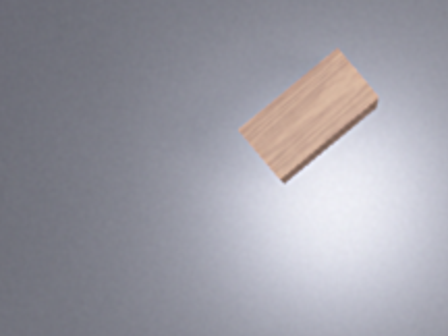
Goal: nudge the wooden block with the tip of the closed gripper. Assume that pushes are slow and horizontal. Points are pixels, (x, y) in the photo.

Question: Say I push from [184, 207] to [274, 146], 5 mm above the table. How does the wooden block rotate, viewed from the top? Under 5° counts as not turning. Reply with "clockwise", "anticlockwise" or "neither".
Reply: neither
